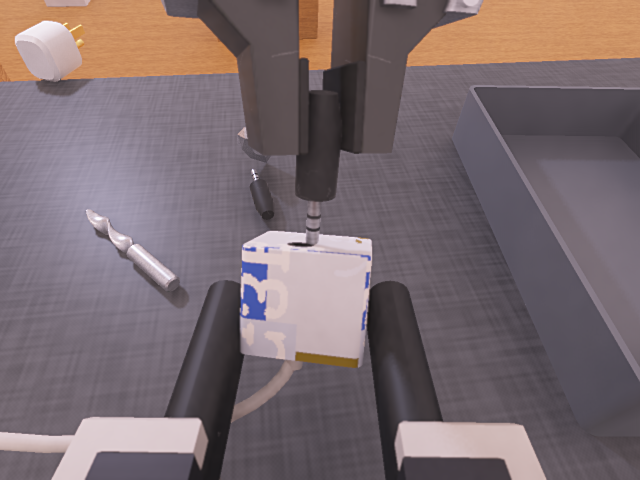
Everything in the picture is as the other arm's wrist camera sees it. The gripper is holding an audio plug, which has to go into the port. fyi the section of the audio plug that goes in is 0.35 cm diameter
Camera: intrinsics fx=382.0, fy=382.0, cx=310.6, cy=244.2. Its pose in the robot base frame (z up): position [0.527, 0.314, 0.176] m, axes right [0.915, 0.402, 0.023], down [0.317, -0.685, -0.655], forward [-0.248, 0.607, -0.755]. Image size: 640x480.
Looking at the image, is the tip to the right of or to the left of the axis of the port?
Right

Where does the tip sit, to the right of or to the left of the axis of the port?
Right

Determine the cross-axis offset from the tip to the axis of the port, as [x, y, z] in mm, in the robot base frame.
[-2.5, -1.7, 0.6]

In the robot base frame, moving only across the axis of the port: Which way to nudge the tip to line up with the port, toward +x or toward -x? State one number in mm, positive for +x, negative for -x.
-2.5

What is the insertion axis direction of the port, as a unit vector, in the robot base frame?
[0.22, -0.59, -0.78]

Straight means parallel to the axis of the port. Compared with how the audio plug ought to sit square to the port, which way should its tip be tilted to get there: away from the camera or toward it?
Toward it

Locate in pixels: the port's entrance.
[300, 244]

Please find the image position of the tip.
[311, 242]

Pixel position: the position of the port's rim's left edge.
[293, 244]

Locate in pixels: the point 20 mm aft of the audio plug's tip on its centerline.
[317, 170]

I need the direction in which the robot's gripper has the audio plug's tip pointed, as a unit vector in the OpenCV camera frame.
[-0.06, 0.87, 0.49]

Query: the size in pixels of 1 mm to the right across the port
3.8

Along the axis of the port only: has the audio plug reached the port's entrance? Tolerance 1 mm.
Yes

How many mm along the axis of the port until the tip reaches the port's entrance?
0.5 mm

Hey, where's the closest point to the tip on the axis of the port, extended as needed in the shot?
[300, 242]

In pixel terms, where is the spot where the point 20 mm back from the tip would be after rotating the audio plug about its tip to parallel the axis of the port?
[316, 166]

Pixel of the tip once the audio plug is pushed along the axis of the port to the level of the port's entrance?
[311, 244]
